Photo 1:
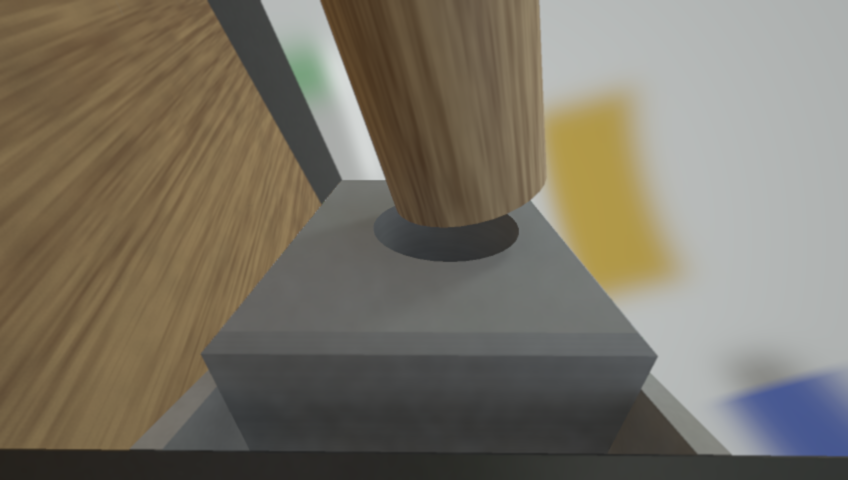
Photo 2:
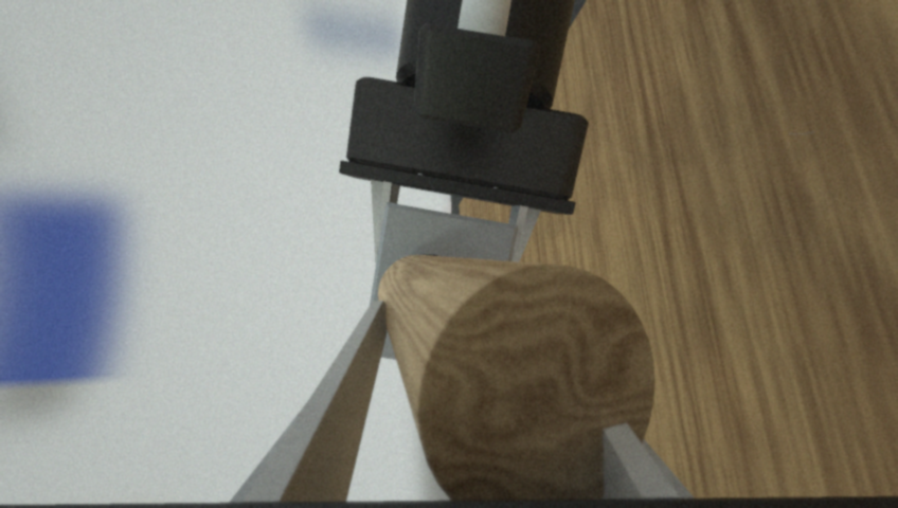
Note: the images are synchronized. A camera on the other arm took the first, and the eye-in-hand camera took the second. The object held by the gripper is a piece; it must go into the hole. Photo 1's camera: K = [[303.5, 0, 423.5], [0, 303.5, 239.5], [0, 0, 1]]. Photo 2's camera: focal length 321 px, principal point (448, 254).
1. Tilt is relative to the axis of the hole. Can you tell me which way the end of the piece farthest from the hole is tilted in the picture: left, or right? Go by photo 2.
Right

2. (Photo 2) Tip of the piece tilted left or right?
Left

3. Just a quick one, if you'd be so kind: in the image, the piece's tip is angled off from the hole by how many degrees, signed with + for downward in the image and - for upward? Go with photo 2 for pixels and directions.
+3.5°

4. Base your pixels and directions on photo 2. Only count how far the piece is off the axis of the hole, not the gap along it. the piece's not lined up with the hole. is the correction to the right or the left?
to the right

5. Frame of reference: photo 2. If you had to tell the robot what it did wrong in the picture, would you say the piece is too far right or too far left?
I'd say it's too far left.

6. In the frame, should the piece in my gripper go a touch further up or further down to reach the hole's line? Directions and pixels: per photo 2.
down

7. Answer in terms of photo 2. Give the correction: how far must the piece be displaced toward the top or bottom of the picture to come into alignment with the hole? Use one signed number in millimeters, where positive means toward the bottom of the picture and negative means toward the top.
+1 mm

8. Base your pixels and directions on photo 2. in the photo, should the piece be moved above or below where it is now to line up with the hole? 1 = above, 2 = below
2
